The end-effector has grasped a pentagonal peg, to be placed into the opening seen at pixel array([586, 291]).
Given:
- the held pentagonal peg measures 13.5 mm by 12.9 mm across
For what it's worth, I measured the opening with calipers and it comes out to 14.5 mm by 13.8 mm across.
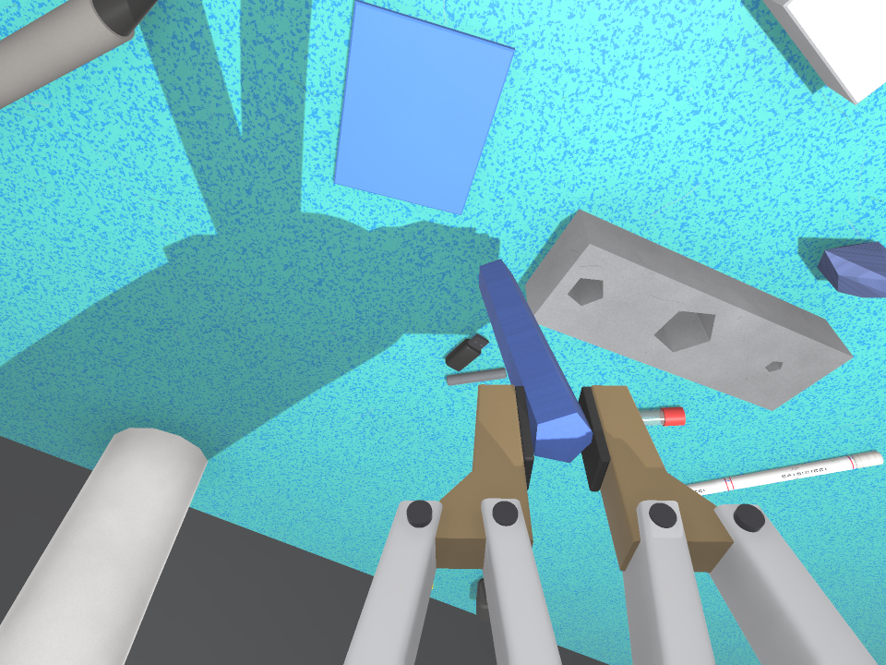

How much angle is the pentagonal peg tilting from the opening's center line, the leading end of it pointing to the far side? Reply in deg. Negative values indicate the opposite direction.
14.2
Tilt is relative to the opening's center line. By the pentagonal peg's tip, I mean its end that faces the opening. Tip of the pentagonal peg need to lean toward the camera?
Yes
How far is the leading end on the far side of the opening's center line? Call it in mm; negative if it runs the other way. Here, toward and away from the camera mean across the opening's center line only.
-20.2
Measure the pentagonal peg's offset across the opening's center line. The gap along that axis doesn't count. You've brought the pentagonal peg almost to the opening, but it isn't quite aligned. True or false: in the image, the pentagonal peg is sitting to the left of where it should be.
True
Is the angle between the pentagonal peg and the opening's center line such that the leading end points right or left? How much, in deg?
left, 9.8 degrees
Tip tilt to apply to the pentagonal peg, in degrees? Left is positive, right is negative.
-9.8°
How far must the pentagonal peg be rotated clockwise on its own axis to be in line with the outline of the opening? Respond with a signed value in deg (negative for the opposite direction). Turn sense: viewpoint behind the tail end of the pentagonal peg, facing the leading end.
24.3
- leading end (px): (494, 276)
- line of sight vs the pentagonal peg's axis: 23.4 degrees
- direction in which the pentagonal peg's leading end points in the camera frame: [-0.06, -0.47, 0.88]
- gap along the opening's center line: 6.0 mm
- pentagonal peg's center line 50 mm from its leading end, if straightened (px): (499, 377)
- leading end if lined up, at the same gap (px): (589, 301)
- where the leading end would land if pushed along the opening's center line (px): (493, 266)
